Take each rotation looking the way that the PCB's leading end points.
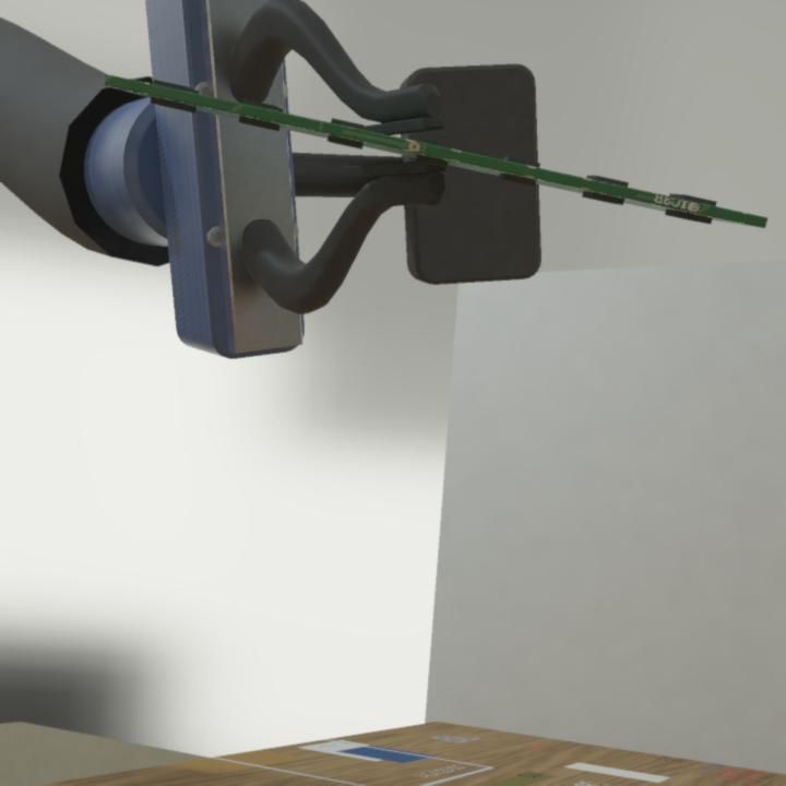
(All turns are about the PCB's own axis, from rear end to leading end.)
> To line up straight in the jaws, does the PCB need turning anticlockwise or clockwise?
clockwise
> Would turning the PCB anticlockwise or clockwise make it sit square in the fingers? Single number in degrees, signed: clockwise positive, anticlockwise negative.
15
